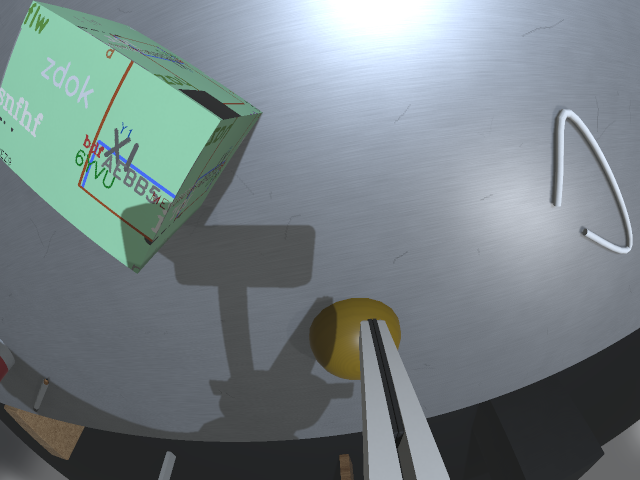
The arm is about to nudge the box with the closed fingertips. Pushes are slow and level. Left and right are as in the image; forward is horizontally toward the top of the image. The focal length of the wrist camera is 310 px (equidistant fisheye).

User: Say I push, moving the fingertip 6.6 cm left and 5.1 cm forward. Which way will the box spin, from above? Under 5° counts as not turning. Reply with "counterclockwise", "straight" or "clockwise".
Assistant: straight

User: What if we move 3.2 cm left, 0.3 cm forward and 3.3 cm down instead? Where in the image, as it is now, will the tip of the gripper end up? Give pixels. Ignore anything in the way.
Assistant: (284, 272)

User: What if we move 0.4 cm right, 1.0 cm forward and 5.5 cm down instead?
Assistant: (361, 235)

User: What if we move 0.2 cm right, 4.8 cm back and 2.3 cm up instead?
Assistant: (369, 451)
